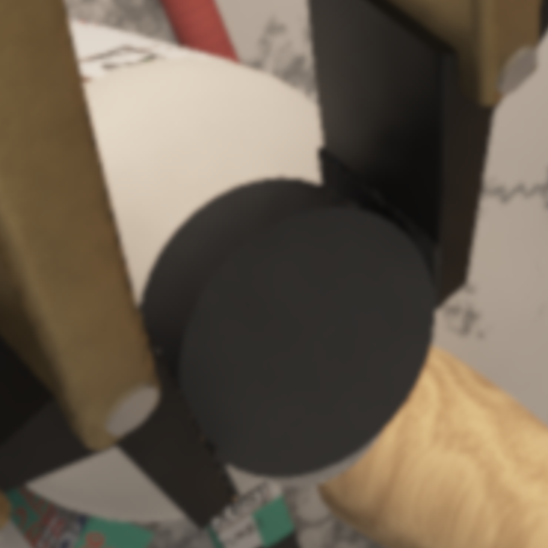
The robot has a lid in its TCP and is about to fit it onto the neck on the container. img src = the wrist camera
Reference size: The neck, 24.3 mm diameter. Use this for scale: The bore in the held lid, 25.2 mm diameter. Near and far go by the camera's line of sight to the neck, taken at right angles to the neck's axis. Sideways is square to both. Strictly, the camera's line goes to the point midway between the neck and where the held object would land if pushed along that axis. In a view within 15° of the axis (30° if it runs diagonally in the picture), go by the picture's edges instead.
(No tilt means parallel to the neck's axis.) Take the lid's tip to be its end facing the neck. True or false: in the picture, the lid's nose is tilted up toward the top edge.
True

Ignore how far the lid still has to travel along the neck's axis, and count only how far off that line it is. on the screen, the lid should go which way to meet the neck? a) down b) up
a

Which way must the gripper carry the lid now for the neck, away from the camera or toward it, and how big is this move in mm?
Away from the camera, 15.3 mm.
